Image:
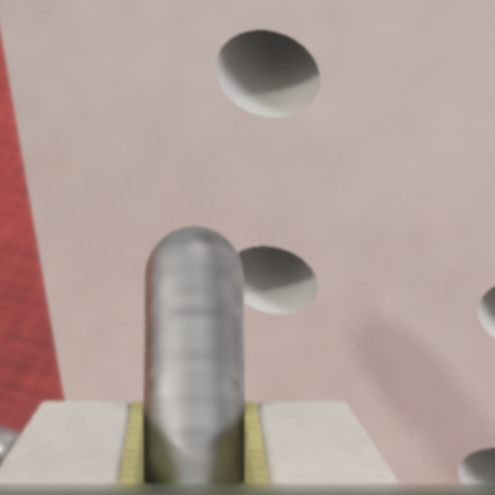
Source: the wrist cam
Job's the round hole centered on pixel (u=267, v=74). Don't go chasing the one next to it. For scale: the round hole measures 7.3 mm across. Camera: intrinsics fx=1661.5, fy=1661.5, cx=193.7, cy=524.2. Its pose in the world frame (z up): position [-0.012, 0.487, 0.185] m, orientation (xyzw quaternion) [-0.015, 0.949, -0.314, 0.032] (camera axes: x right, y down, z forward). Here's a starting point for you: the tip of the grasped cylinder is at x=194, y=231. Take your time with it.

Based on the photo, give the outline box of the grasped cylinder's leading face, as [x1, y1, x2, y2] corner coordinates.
[171, 221, 216, 240]
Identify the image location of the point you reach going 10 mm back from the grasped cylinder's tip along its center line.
x=194, y=368
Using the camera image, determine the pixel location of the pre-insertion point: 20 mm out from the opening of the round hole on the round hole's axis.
x=200, y=280
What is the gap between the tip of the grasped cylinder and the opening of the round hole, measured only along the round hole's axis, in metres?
0.0088
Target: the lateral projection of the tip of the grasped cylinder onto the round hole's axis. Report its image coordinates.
x=239, y=160
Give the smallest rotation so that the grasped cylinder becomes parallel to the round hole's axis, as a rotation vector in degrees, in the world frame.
[23, -4, -12]
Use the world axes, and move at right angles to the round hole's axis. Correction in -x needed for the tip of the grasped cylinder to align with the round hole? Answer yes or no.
yes
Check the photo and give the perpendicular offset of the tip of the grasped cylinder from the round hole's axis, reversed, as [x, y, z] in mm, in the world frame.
[-3.4, 0.6, 6.8]
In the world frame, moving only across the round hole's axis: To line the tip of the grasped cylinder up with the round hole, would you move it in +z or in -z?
+z
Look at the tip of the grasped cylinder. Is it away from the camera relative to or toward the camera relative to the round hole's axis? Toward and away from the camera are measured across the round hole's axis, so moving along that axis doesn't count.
away
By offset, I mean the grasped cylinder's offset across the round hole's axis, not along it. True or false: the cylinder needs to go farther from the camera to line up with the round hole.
False
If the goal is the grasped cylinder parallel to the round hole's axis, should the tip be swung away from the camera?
yes
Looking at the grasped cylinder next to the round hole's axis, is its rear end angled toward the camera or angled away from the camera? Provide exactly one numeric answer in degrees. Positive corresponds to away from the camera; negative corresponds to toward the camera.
20
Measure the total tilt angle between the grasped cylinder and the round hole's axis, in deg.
26
